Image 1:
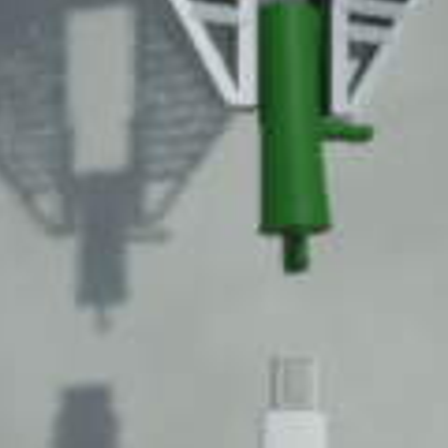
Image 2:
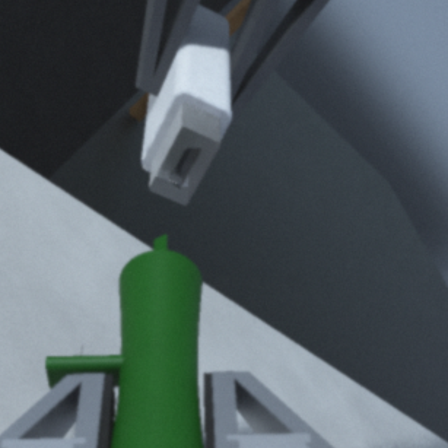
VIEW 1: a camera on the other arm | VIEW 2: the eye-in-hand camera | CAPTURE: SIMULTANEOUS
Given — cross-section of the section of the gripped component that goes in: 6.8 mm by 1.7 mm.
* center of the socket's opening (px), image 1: (294, 358)
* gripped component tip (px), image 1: (297, 272)
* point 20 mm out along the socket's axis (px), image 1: (294, 214)
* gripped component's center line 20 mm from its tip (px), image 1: (290, 135)
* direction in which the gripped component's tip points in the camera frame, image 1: [0.05, 1.00, -0.04]
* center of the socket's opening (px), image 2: (184, 167)
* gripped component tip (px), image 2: (161, 254)
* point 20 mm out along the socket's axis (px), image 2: (179, 252)
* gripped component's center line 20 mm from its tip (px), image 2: (159, 364)
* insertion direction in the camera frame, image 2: [0.02, -0.67, 0.74]
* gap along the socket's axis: 12.7 mm
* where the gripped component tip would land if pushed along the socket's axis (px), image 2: (165, 201)
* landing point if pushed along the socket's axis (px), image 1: (297, 359)
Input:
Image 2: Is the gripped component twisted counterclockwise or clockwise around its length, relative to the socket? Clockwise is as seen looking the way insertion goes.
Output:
counterclockwise
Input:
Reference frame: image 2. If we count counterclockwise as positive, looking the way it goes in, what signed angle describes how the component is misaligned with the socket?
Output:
27°
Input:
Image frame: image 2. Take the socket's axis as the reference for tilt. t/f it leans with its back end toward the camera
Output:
false
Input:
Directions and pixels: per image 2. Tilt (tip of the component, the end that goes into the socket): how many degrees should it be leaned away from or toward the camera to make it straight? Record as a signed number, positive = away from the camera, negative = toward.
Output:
3°
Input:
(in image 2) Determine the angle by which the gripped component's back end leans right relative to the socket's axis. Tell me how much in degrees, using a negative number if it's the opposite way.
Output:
2
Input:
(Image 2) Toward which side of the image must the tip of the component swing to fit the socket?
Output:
Right
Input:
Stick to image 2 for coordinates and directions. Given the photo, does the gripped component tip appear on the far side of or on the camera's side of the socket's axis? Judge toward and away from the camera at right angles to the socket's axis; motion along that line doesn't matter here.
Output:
far side
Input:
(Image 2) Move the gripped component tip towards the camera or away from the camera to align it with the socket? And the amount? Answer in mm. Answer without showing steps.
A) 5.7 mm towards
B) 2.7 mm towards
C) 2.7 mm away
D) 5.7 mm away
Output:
A
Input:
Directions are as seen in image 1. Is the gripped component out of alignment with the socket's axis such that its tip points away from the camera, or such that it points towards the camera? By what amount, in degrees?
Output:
2 degrees towards
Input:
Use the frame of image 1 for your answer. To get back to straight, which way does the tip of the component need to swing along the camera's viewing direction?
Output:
Away from the camera
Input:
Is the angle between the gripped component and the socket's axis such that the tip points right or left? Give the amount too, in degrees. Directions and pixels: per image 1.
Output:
3 degrees right
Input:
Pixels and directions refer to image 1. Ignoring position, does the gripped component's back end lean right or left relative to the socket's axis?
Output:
left
